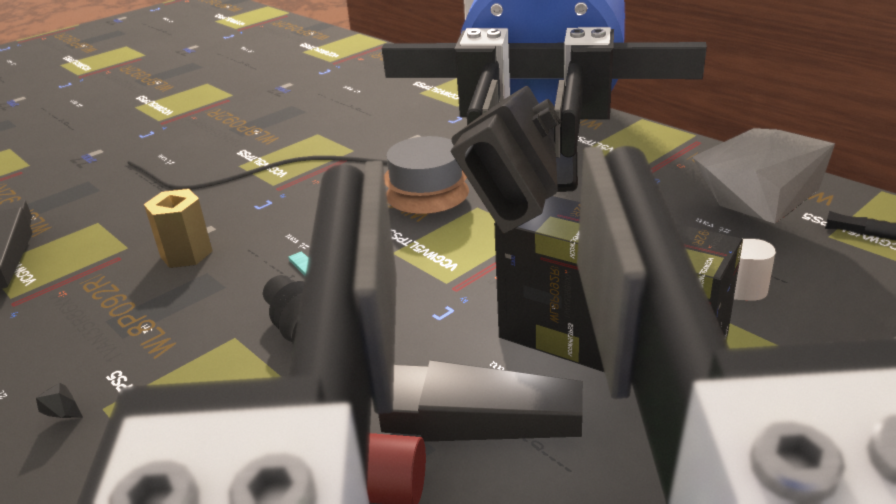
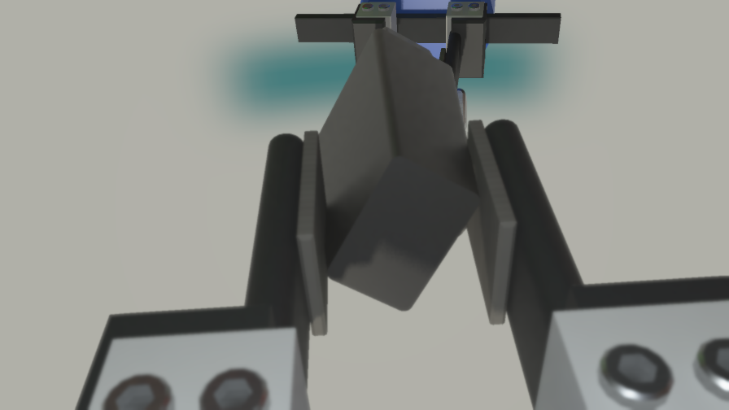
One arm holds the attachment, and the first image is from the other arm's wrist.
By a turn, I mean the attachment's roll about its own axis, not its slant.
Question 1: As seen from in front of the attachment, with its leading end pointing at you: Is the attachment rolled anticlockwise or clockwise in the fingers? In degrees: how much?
anticlockwise, 32°
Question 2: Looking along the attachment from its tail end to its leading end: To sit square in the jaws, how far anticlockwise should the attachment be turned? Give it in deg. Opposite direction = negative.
+32
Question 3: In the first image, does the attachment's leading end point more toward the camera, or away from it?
toward
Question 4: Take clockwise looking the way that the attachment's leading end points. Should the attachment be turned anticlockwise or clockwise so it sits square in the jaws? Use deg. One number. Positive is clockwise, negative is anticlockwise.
-32
